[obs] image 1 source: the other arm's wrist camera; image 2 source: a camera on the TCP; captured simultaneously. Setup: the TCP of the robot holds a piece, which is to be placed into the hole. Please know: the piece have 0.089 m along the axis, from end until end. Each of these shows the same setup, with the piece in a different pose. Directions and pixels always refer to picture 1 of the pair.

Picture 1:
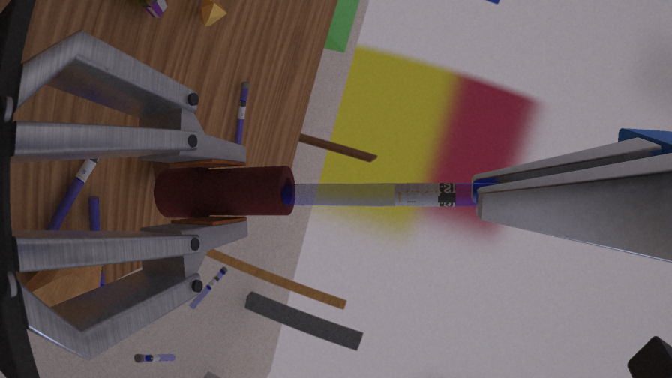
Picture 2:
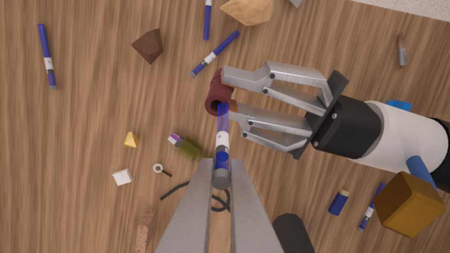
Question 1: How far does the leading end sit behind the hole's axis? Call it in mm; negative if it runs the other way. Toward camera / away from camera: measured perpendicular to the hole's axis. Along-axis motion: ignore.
-5

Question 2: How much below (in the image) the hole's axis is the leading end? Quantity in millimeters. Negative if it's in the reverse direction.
+2

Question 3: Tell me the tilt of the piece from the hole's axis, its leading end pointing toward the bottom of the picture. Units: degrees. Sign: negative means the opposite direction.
-1

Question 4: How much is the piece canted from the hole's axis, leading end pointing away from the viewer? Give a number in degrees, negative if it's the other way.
+5
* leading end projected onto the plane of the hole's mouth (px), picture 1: (284,194)

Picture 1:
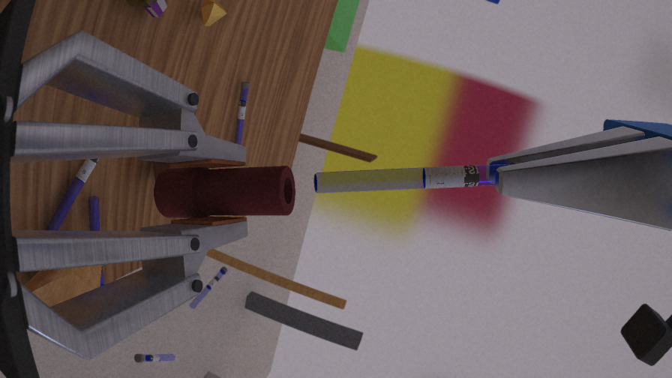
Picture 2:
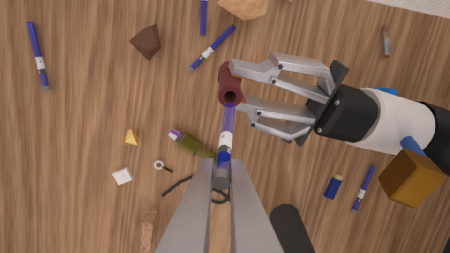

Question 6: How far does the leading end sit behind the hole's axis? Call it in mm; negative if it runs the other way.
-1

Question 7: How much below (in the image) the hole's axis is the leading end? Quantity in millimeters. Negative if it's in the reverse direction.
-3

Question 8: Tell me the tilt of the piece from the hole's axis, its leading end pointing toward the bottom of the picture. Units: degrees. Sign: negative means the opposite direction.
+1

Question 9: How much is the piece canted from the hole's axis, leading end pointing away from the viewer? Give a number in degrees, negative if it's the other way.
-4
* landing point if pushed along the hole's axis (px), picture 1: (287,183)

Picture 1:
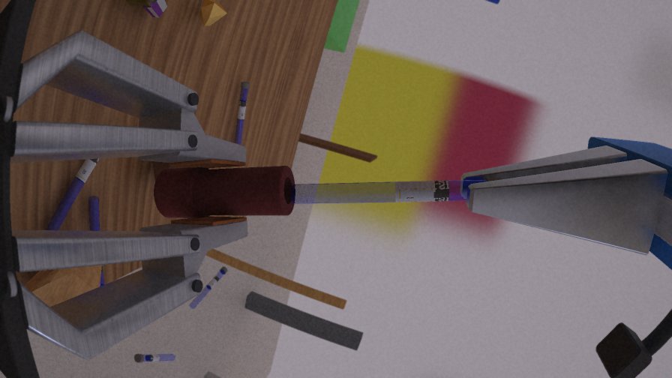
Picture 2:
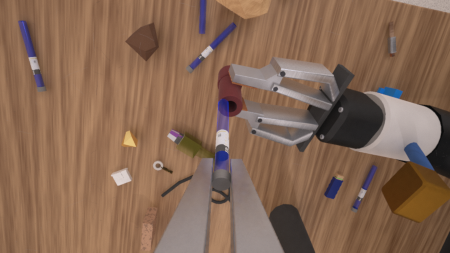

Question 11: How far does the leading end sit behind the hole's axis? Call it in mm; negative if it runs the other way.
+7

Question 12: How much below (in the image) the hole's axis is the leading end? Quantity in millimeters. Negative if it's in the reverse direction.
+2

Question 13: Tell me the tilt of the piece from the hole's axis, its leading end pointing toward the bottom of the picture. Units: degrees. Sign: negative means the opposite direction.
0

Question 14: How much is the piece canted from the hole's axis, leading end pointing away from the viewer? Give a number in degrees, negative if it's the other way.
0
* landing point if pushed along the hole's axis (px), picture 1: (293,194)
